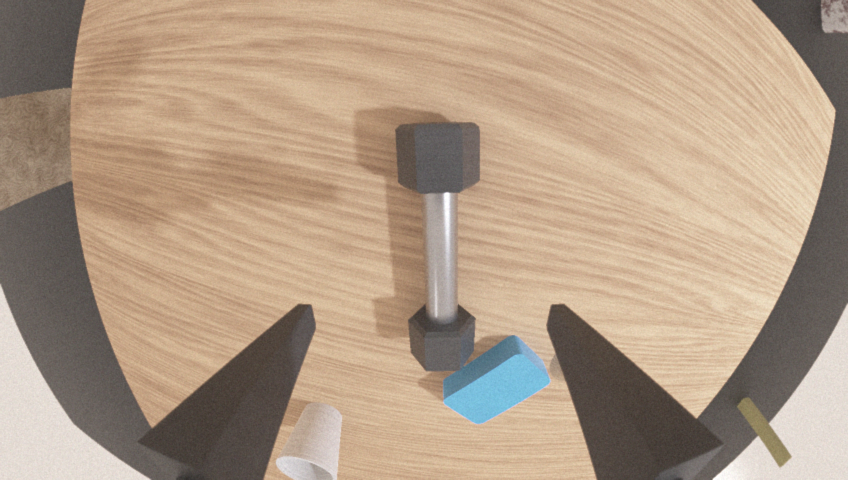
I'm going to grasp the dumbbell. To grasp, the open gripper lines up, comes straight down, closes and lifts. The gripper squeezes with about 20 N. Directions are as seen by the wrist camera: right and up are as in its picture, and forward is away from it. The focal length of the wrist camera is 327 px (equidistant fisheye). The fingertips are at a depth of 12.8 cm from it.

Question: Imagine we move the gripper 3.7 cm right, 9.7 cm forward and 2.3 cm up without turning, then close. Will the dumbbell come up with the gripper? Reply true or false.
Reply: true

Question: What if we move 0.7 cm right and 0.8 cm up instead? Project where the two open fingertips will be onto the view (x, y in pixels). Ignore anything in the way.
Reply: (329, 296) and (564, 295)

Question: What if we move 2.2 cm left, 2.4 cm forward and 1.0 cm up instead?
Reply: (287, 283) and (487, 286)

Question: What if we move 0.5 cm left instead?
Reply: (303, 314) and (537, 315)

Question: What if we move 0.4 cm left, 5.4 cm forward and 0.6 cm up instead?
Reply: (337, 284) and (507, 284)

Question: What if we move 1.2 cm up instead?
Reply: (312, 288) and (549, 287)

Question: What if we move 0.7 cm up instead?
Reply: (313, 299) and (549, 299)

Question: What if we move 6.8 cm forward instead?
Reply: (349, 291) and (508, 291)

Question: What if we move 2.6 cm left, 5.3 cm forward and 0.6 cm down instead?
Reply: (302, 303) and (469, 306)
